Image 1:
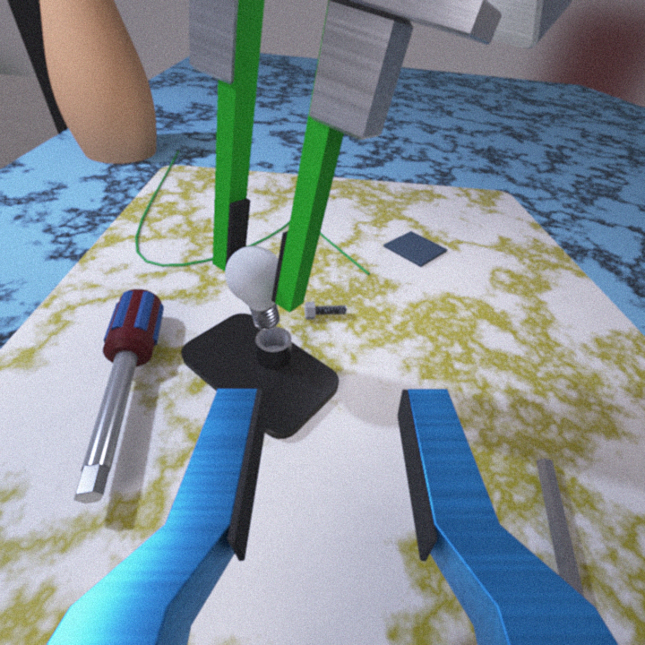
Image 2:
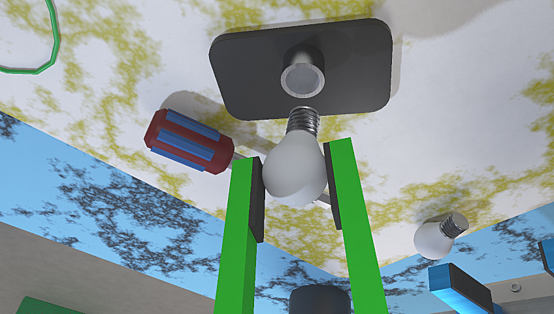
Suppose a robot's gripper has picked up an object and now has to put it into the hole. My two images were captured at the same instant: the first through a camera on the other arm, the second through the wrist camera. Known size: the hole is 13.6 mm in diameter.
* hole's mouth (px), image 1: (273, 338)
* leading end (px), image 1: (267, 321)
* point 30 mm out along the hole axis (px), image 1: (272, 289)
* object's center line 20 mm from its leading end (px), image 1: (258, 286)
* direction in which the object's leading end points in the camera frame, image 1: [0.07, 0.72, 0.69]
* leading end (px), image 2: (304, 115)
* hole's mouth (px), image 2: (302, 81)
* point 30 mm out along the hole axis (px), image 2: (299, 134)
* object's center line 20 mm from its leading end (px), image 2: (297, 158)
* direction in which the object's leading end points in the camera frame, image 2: [0.16, -0.82, 0.55]
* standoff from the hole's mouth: 15.1 mm
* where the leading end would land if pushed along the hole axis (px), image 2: (306, 90)
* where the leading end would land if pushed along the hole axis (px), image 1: (268, 344)
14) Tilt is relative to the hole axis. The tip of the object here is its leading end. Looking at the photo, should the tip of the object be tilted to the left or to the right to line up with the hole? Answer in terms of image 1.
To the left.
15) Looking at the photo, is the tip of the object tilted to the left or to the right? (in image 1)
To the right.
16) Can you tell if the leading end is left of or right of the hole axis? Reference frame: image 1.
left
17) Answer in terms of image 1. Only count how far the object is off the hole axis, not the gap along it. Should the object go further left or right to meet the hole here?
right
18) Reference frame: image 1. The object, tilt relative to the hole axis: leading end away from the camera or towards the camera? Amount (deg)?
0°
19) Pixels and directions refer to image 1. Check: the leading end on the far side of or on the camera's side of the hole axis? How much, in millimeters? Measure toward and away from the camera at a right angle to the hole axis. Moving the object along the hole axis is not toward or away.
3.8 mm to the camera's side
